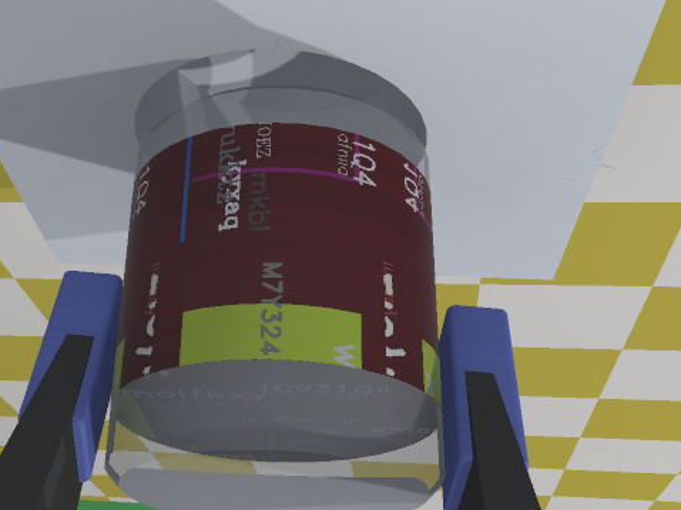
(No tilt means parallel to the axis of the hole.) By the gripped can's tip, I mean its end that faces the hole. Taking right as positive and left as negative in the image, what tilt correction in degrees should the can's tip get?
2°

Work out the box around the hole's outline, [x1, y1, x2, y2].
[134, 49, 426, 212]

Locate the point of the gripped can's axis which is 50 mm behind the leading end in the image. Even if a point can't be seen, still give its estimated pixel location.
(273, 489)

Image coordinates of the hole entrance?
(279, 140)

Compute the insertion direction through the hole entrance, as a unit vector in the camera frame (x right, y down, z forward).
[0.08, -0.88, 0.46]

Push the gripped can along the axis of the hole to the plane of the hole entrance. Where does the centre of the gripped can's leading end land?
(284, 137)

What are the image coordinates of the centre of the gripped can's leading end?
(281, 163)

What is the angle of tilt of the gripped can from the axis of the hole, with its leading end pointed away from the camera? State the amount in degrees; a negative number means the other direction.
0

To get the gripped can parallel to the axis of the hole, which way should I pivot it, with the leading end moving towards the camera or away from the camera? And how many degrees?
0 deg

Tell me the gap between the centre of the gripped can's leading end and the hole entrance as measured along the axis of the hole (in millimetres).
4.8 mm

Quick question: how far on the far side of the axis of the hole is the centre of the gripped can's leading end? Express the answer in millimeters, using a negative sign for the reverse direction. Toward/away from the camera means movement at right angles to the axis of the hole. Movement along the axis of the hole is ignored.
-1.1

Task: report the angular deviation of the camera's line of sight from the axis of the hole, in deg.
57 deg

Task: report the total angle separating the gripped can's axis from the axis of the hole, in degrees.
2 deg
